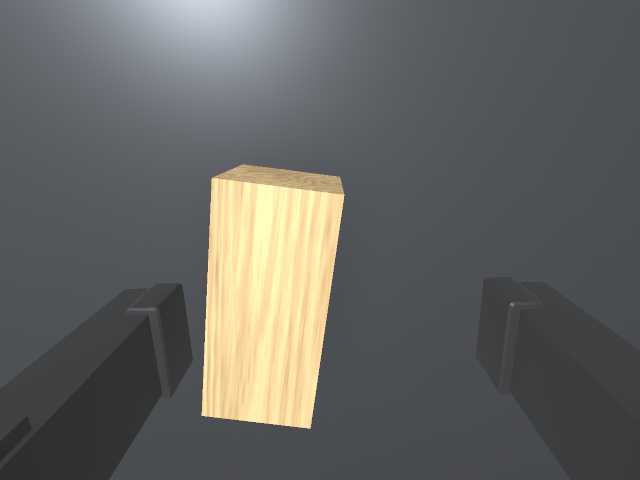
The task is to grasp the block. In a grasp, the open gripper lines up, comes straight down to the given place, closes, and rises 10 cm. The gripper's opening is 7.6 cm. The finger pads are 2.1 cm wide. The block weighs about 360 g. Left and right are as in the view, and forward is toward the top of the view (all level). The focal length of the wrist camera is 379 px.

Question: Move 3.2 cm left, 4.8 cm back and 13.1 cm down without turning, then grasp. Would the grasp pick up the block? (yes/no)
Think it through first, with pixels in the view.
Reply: Open fingertips: (218, 287) and (338, 285)
Their height above the table: 2.8 cm
Way in: clear.
The fingers overlap it by 4.1 cm from their tips.
Width at the pads: 6.7 cm
Once gripped, the pads press on it about 10° from head-on.
Weight: about 360 g
Center of mass: (274, 289), 0.2 cm horizontally from the middle of where it's gripped
The pads can hold that.
Answer: yes
